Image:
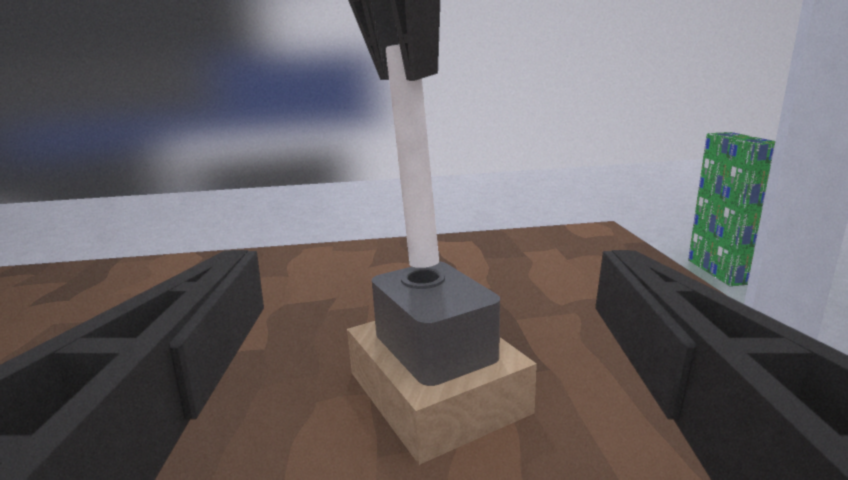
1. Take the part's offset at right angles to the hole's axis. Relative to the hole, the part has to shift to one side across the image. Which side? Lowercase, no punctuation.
left

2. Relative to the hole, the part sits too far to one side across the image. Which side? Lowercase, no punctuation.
right

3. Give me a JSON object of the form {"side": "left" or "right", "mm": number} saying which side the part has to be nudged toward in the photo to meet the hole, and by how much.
{"side": "left", "mm": 1.0}

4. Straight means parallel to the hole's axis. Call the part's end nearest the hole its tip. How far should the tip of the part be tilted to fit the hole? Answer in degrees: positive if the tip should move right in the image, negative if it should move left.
-3°

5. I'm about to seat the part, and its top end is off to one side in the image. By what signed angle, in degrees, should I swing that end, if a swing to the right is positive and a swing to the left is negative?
3°

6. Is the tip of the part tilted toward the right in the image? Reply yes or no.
yes

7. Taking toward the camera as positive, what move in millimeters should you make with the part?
6.2 mm

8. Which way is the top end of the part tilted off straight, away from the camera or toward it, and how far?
Away from the camera, 5 degrees

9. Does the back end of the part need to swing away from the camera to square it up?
No

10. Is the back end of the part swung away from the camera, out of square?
Yes
